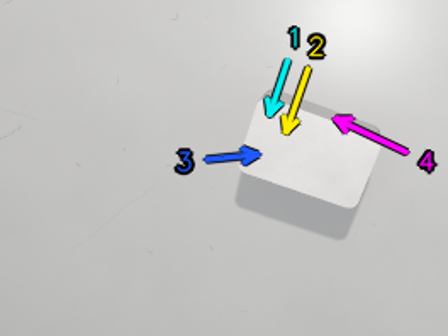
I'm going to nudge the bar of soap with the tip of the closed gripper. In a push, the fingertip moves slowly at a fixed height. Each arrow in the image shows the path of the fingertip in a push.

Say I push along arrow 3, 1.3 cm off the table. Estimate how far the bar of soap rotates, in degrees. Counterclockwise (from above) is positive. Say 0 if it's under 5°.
0
